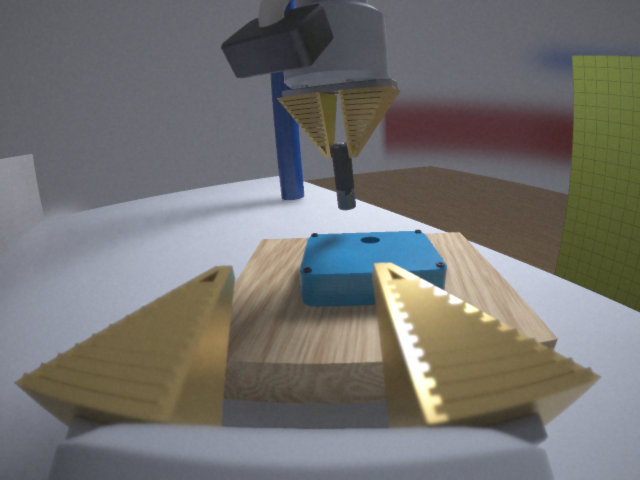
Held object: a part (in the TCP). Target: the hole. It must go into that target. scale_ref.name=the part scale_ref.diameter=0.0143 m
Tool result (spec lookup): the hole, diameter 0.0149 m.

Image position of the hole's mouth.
[370, 240]
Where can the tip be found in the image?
[347, 206]
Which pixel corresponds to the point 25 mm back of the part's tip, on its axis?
[343, 176]
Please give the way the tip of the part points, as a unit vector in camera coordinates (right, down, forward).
[0.12, 0.88, 0.47]
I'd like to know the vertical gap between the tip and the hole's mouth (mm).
21
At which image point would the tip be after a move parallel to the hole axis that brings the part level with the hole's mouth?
[347, 232]
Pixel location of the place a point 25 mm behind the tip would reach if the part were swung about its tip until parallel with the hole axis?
[346, 175]
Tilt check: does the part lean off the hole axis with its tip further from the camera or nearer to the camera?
Further
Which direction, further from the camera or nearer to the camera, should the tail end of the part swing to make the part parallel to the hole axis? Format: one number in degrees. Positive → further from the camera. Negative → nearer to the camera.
9
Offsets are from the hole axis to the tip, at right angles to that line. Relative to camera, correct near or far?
Near
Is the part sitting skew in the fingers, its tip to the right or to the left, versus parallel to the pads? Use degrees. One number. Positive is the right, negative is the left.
-1
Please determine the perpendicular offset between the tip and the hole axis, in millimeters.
26
